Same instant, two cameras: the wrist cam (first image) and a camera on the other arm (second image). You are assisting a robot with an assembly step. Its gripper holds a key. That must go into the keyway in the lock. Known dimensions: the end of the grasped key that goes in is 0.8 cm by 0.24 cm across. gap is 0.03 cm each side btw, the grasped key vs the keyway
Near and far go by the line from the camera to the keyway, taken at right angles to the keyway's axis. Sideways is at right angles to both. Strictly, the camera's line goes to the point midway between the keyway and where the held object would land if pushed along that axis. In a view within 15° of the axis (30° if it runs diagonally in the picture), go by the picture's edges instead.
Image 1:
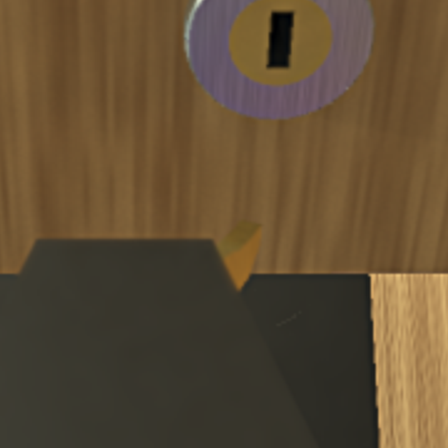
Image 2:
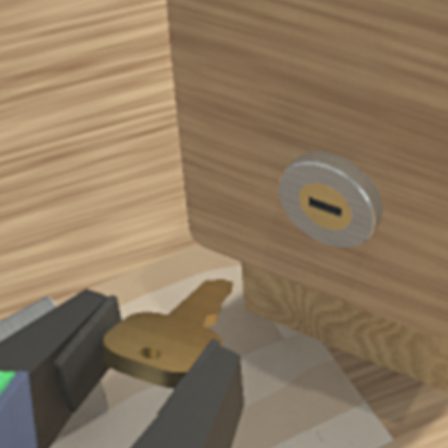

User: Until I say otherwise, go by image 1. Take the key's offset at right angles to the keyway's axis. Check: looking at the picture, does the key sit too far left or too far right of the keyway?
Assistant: Too far left
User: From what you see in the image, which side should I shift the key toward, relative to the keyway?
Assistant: The right
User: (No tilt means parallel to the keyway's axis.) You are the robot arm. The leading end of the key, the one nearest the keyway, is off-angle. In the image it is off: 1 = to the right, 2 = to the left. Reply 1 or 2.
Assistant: 1
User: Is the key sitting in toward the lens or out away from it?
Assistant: out
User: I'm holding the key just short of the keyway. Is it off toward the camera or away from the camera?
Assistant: It's off away from the camera.
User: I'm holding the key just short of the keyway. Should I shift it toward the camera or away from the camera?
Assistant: I should shift it toward the camera.
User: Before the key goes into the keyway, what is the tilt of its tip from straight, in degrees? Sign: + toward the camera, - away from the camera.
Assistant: -14.4°
